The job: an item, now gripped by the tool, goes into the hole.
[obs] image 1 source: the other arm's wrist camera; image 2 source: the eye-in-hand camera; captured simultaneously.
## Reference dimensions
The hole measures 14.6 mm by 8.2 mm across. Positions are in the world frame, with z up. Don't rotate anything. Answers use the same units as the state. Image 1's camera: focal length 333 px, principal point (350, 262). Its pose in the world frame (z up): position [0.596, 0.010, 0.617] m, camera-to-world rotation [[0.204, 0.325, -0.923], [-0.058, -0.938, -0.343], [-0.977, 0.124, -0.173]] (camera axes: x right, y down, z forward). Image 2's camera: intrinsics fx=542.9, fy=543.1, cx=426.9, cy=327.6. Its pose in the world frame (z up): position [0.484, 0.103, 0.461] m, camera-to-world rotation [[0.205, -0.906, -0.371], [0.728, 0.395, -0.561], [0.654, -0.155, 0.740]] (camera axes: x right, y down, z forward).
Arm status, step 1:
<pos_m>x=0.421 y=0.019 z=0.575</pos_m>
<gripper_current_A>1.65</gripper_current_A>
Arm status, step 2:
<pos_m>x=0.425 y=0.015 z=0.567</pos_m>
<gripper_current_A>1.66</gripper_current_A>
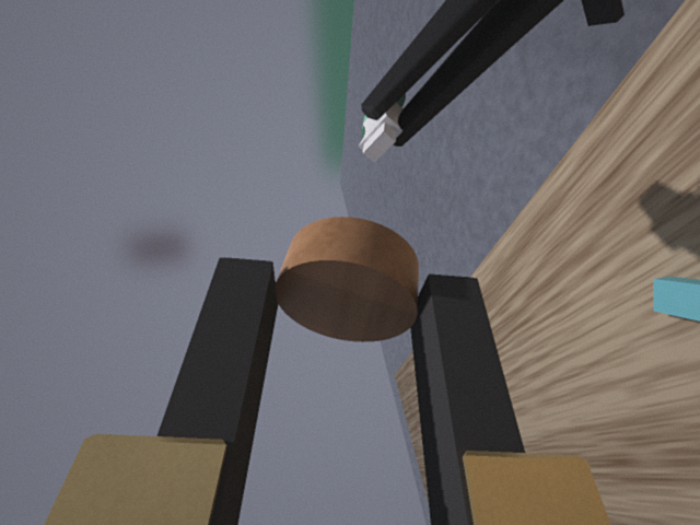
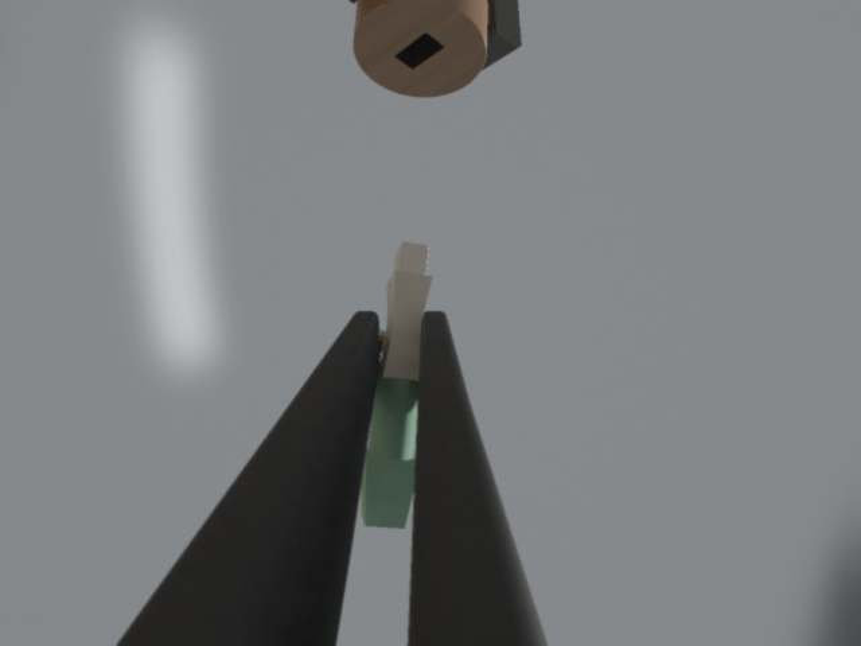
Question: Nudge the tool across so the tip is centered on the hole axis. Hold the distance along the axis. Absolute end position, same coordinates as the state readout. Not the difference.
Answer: x=0.424 y=0.013 z=0.567

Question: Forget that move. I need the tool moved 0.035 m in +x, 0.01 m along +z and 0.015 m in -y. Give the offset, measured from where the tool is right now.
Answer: x=0.035 y=-0.015 z=0.010
